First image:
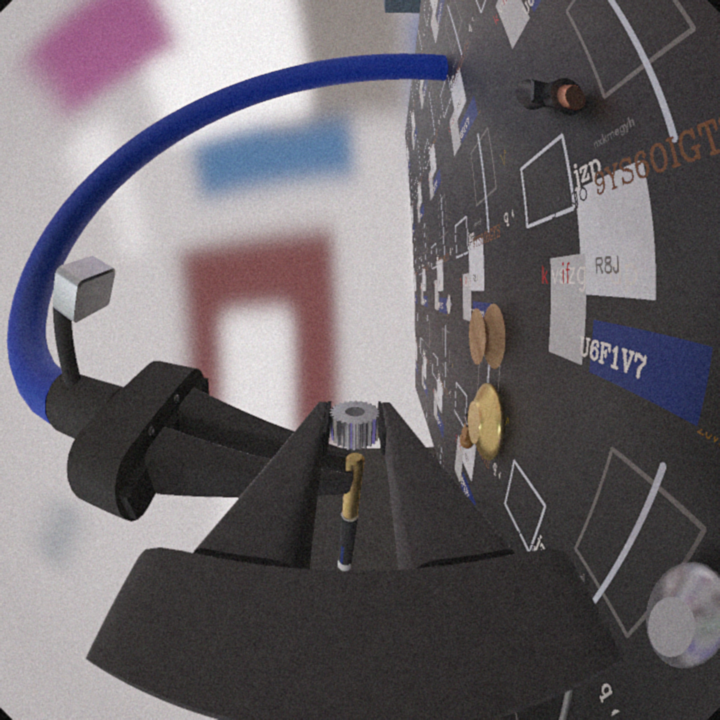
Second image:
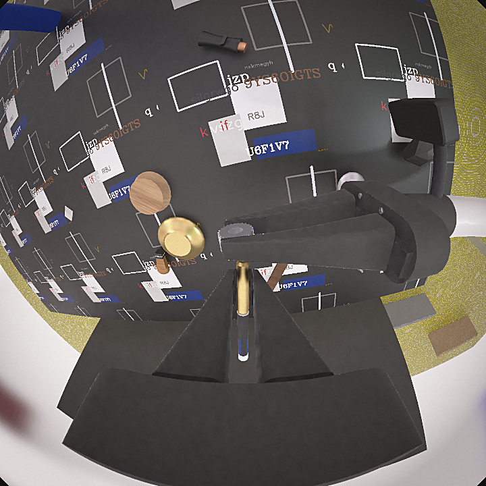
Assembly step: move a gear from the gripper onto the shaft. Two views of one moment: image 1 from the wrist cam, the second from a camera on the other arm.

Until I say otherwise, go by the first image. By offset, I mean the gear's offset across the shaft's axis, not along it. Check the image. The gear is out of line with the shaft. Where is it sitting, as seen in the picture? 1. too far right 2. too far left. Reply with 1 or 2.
2

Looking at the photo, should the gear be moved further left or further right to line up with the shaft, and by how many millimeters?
Further right, 1.7 mm

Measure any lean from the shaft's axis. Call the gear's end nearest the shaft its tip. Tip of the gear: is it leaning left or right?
Right.

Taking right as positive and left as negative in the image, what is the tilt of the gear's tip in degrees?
4°

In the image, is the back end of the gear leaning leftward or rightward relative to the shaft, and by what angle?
Leftward, 4°

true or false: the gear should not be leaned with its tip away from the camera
false

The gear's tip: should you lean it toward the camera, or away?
away

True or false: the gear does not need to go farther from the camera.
True

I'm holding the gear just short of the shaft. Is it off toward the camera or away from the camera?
It's off away from the camera.

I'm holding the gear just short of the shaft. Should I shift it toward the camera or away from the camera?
I should shift it toward the camera.
